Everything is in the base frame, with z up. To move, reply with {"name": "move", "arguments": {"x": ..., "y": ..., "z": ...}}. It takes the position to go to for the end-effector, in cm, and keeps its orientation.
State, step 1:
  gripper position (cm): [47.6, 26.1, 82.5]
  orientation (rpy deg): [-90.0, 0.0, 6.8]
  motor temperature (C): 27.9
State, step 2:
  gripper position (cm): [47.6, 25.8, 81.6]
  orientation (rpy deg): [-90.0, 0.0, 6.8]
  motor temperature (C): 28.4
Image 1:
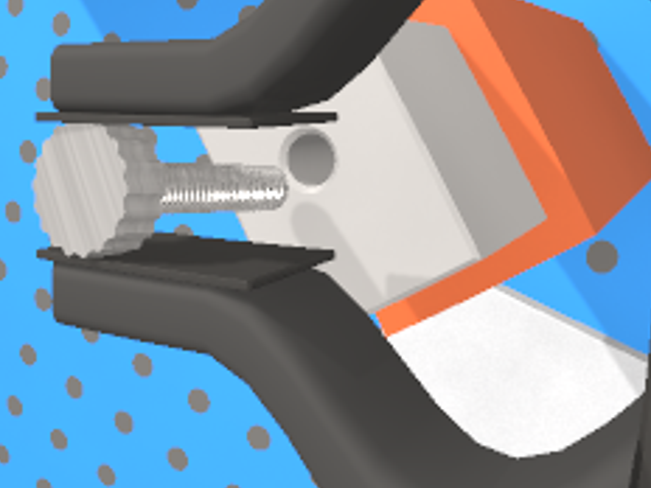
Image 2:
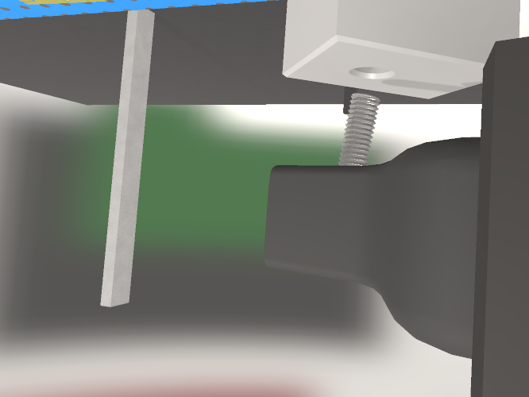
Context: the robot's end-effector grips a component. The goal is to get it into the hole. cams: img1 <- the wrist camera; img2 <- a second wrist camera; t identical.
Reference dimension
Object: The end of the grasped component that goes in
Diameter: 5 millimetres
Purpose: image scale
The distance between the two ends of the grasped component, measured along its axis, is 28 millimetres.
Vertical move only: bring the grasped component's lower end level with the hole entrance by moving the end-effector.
{"name": "move", "arguments": {"x": 47.6, "y": 25.8, "z": 81.3}}
